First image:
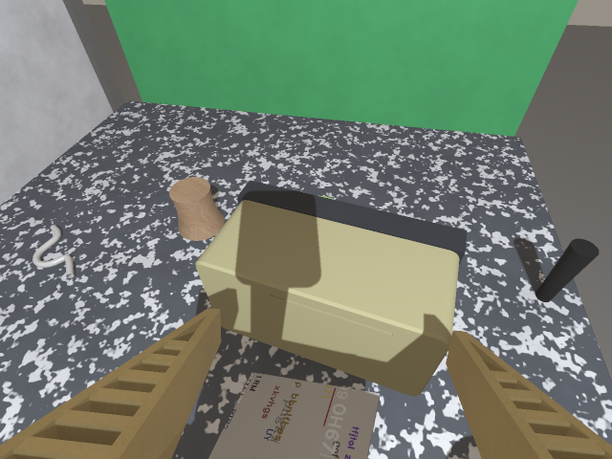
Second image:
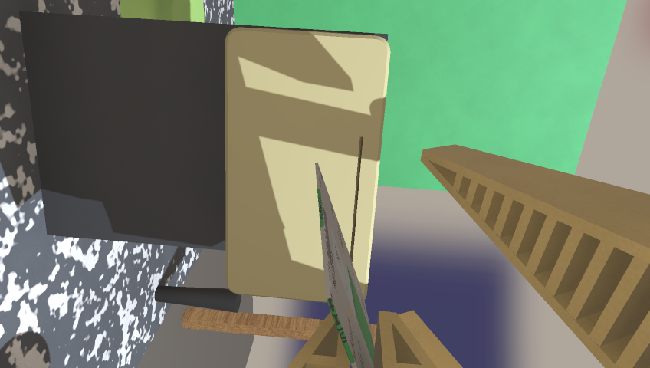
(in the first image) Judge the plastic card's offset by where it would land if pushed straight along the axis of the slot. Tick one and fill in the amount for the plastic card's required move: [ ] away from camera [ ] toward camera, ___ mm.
Toward camera, 5 mm

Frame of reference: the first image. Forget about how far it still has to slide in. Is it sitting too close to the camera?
No

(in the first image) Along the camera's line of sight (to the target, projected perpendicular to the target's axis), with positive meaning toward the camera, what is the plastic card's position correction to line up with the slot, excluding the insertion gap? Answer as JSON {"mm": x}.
{"mm": 5}

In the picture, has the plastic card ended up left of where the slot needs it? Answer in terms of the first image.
No

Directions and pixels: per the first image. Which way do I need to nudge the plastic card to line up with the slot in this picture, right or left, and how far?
Left, 3 mm

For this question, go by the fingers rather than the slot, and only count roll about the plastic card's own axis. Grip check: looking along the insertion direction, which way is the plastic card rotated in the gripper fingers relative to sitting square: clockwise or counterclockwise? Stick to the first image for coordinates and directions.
Counterclockwise

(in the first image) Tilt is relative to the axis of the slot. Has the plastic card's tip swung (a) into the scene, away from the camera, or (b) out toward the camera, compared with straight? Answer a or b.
a

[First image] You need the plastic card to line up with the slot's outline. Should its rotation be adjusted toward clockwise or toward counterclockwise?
It should be adjusted toward clockwise.

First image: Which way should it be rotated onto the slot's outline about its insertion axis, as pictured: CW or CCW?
CW

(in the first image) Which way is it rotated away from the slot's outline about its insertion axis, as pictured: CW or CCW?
CCW
